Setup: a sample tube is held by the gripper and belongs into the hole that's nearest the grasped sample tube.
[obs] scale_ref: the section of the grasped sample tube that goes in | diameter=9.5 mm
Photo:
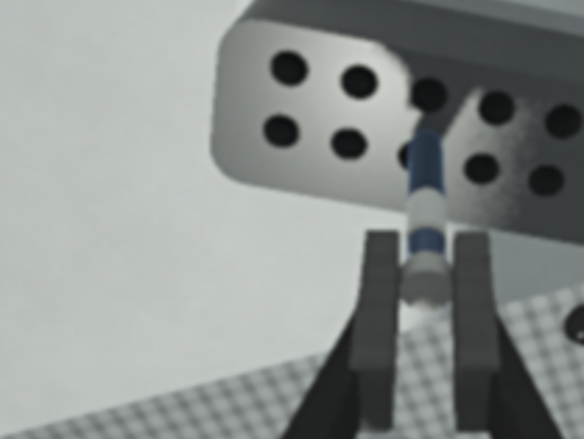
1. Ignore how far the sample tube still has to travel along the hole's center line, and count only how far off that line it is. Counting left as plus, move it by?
3 mm
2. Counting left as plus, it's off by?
-3 mm
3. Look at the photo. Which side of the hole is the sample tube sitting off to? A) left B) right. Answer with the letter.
B
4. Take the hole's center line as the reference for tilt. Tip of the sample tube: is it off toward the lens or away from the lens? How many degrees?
Toward the lens, 3°
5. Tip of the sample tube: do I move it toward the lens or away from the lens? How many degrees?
Away from the lens, 3°
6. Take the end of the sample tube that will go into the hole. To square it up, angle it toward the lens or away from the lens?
Away from the lens
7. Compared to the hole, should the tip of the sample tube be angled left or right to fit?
Right.
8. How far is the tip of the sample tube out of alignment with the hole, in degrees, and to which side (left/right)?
3 degrees, left
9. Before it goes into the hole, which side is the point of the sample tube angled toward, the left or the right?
It's angled toward the left.
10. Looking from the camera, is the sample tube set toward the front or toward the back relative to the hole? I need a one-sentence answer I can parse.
It is set toward the front.
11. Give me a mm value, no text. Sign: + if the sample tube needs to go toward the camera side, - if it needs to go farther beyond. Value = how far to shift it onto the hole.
-6
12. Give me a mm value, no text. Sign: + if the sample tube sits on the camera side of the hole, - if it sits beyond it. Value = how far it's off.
6
